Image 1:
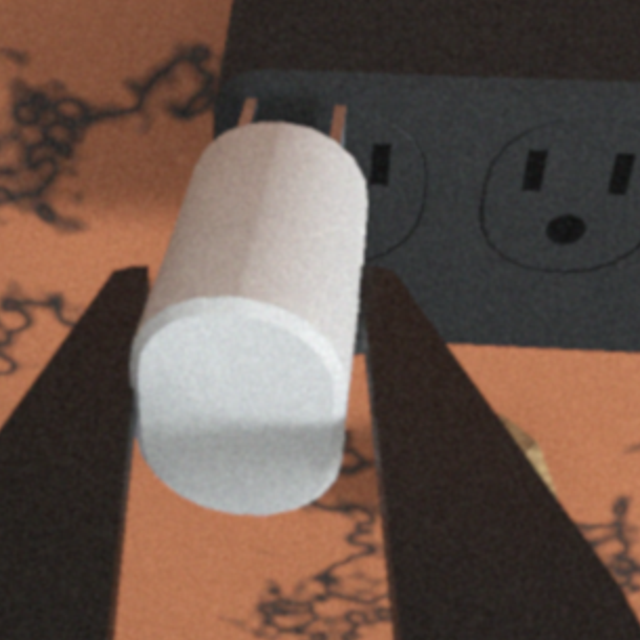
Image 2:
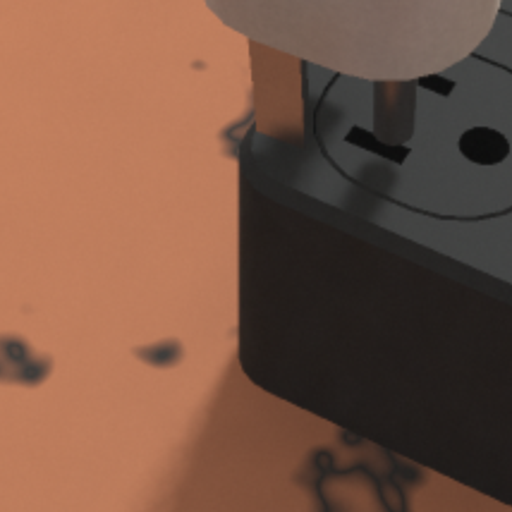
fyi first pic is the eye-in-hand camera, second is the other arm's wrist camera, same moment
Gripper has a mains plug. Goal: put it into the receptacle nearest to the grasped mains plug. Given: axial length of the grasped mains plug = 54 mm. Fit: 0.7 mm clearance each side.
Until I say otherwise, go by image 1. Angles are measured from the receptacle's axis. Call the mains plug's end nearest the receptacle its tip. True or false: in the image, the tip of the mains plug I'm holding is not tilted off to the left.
True
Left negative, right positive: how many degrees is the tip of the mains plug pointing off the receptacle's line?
4.8°
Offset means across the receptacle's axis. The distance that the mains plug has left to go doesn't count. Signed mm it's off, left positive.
6.4 mm
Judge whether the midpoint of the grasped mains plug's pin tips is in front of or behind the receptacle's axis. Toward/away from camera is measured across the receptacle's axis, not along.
in front
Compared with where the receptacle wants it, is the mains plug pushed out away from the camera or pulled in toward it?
Pulled in
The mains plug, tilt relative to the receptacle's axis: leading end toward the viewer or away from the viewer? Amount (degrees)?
2.7° away
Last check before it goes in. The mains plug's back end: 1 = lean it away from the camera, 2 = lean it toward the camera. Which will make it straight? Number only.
1
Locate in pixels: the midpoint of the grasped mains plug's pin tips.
(295, 149)
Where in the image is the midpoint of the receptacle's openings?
(336, 190)
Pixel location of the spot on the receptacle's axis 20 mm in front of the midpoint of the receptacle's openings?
(336, 278)
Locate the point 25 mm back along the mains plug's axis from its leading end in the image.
(271, 254)
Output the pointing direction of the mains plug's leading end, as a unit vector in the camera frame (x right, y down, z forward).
[0.15, -0.53, 0.83]
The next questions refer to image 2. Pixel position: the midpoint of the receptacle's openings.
(439, 127)
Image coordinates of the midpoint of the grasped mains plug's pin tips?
(348, 115)
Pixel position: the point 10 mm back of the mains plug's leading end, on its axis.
(347, 48)
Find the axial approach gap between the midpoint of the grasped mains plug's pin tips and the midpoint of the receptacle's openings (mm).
2.6
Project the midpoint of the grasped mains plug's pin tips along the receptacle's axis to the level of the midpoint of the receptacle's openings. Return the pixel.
(346, 132)
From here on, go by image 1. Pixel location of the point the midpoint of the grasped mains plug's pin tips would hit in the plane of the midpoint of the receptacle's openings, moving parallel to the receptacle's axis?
(295, 139)
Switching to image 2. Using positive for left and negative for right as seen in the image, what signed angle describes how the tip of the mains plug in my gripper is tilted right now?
-4.2°
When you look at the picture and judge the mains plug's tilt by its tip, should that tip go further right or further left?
The tip should go further left.
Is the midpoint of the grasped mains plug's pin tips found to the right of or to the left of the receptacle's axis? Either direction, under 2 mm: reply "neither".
left
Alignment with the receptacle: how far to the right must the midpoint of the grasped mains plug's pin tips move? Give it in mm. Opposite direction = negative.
10.8
